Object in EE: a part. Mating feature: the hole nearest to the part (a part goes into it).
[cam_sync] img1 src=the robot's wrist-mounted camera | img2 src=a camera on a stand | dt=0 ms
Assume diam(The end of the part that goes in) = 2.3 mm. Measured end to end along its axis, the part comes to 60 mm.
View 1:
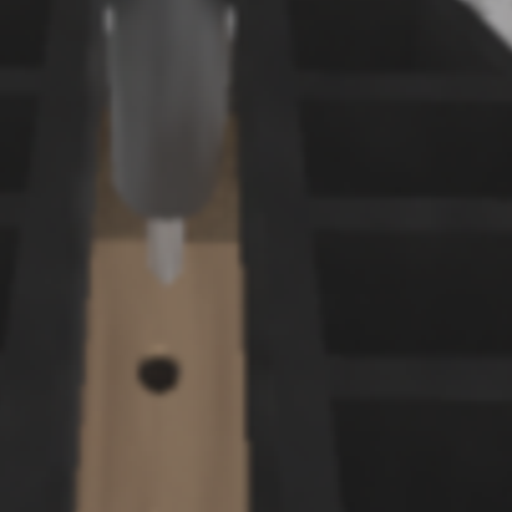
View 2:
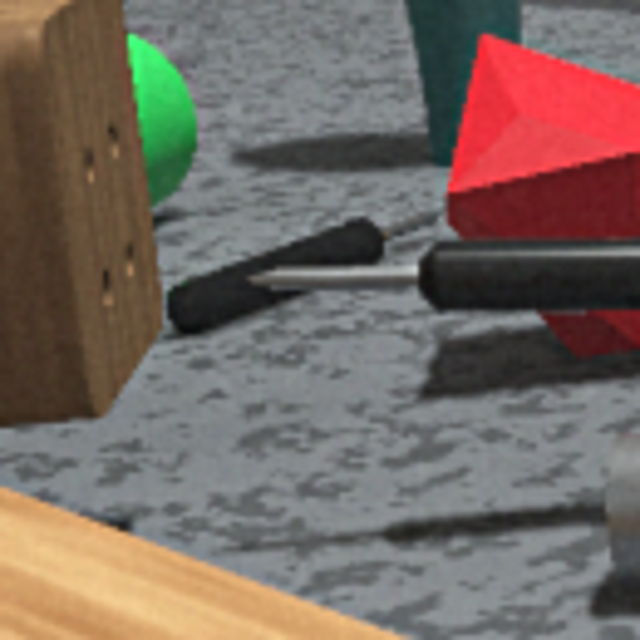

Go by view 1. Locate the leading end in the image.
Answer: (165, 283)
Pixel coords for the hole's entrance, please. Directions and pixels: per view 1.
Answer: (159, 371)
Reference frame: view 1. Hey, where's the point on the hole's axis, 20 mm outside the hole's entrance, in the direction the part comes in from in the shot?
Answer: (166, 292)
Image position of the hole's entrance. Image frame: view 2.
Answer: (130, 257)
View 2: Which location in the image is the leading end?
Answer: (245, 280)
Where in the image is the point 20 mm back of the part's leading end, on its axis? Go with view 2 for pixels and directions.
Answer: (444, 277)
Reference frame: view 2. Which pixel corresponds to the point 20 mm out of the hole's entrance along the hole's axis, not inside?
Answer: (328, 239)
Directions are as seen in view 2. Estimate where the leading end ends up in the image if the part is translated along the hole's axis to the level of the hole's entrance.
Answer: (134, 290)
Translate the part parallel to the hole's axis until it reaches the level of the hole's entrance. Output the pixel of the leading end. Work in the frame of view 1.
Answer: (161, 327)
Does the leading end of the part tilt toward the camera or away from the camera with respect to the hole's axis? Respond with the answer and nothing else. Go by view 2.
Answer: toward
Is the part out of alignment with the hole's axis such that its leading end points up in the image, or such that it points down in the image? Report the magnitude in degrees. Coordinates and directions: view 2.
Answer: 4 deg up
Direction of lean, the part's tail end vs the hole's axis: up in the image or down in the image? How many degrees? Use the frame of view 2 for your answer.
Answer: 4 deg down
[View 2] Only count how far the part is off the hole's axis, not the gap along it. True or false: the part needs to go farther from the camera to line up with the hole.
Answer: False
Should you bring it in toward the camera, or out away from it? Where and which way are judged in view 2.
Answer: In toward the camera
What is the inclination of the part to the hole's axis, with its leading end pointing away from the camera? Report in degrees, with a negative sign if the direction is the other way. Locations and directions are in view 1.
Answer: -5
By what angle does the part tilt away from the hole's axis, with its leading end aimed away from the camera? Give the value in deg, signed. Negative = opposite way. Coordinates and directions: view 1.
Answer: -5
